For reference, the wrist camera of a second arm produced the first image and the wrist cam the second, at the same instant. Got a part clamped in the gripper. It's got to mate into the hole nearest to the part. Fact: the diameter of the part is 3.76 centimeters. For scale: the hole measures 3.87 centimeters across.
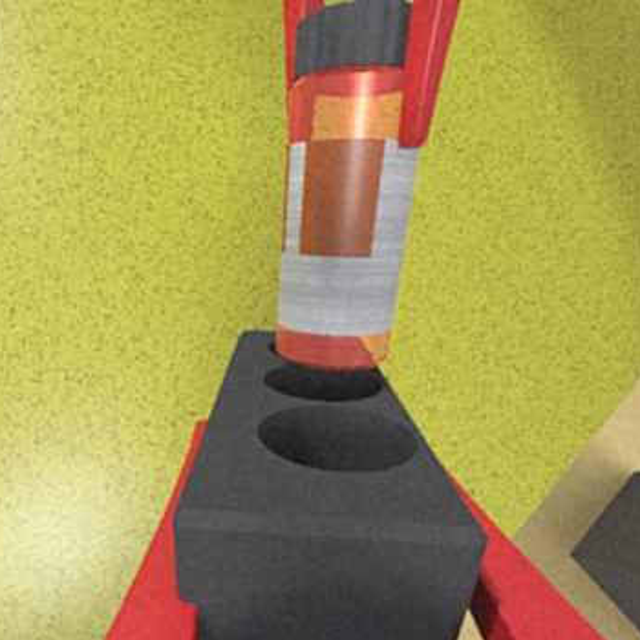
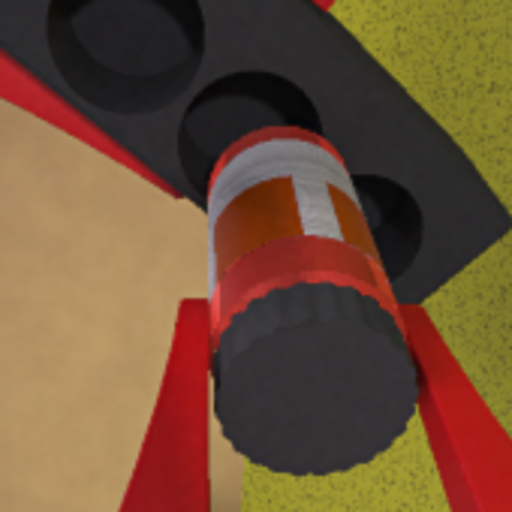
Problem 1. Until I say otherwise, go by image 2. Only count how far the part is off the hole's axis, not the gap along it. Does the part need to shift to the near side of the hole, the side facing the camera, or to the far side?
near

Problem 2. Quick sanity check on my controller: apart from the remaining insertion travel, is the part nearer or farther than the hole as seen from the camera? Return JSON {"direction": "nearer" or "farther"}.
{"direction": "farther"}

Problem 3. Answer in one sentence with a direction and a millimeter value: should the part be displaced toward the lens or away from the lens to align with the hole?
It should be displaced 12.4 mm toward the lens.

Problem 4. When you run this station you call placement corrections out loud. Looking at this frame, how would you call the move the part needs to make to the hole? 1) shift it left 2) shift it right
1

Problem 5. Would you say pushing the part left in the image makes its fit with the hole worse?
No

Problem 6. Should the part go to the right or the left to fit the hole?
It should go to the left.
